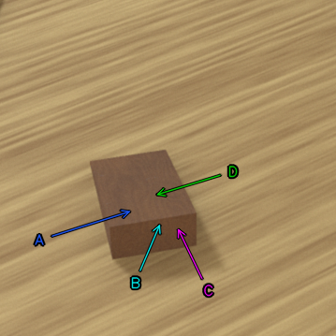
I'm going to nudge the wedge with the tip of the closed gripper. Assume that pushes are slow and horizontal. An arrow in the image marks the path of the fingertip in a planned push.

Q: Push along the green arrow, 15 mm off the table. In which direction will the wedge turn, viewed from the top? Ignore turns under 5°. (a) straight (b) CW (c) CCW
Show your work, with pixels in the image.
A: The push goes from (220, 175) to (157, 194).
In the image, it goes mostly left.
The center of mass is at (143, 204). Projected to the push's height, it's at (143, 199).
The push's line passes through the center of mass.
Pushing left, through the center of mass, slides it with almost no turn.
Answer: a
